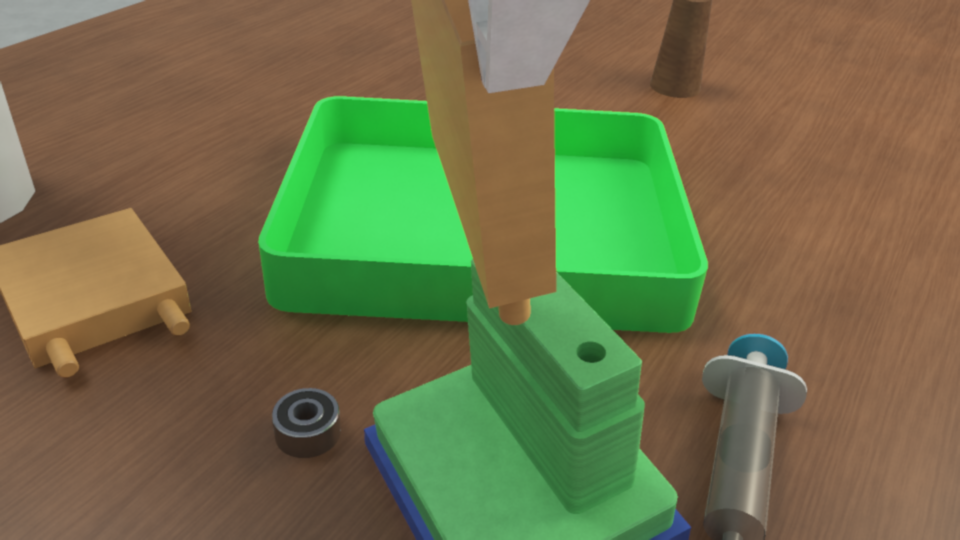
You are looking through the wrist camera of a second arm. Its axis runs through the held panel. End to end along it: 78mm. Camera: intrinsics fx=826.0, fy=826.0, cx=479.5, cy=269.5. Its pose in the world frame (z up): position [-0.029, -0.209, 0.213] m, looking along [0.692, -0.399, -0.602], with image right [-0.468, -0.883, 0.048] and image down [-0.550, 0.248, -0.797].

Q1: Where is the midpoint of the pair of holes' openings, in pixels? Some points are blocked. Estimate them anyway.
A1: (549, 306)

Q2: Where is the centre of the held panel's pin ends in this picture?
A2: (493, 252)

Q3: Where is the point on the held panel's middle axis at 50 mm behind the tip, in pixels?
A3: (476, 82)

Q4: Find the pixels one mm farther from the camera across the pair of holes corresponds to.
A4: 2.5

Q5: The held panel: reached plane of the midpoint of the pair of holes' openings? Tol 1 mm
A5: No

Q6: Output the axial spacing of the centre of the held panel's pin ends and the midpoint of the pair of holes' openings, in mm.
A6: 25 mm

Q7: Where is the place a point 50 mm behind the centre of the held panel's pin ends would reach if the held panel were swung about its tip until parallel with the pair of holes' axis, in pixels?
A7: (484, 61)

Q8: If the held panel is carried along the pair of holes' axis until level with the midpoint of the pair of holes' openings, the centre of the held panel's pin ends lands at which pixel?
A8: (496, 326)

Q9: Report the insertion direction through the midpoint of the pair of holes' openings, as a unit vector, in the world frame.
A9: [0.00, -0.10, -0.99]

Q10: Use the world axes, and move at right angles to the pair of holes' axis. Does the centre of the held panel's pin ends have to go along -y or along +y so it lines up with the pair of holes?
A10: -y

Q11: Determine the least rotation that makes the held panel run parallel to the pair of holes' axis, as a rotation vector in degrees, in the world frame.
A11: [6, 7, -1]

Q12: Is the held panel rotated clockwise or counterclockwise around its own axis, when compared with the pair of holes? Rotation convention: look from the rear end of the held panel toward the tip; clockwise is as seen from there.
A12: Clockwise

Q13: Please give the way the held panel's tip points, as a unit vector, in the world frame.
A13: [0.12, -0.20, -0.97]

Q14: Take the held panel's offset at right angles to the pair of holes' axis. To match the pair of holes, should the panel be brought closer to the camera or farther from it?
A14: Farther

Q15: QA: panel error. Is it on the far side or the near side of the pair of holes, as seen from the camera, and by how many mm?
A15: Near side, 8 mm

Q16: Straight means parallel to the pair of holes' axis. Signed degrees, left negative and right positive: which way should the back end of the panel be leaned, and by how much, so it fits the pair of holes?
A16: +2°

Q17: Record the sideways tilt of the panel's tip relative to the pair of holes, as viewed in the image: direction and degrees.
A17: Right, 2°

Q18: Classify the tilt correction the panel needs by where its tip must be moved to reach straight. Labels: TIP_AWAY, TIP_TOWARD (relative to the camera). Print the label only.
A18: TIP_TOWARD

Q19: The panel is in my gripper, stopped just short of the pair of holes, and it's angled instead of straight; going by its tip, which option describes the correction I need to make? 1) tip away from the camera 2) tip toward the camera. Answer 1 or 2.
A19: 2

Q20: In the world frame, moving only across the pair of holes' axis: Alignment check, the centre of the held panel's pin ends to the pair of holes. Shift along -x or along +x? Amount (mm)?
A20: 0 mm
